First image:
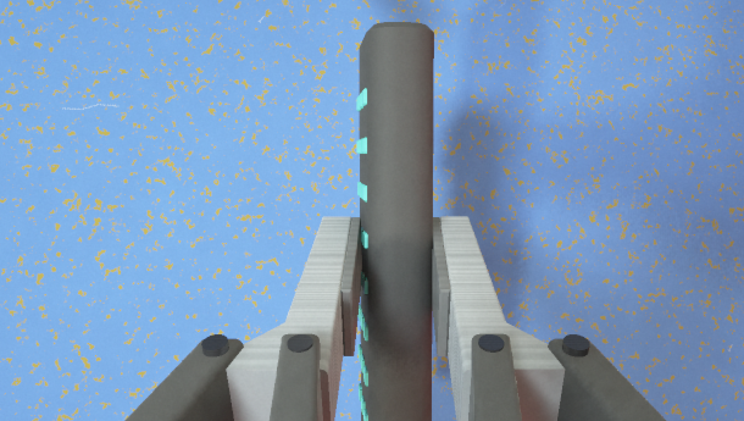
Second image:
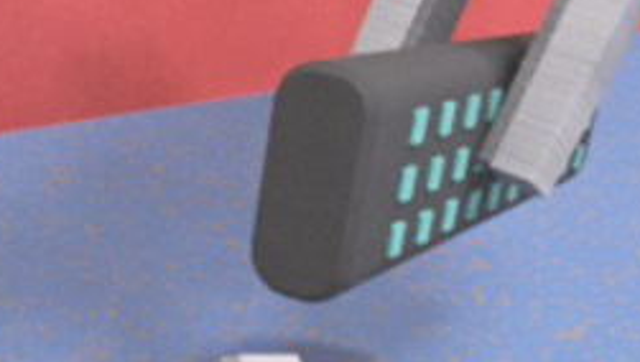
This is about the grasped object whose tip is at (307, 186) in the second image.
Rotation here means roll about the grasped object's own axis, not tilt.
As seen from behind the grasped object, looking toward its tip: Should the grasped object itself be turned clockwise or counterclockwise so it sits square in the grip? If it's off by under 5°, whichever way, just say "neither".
counterclockwise
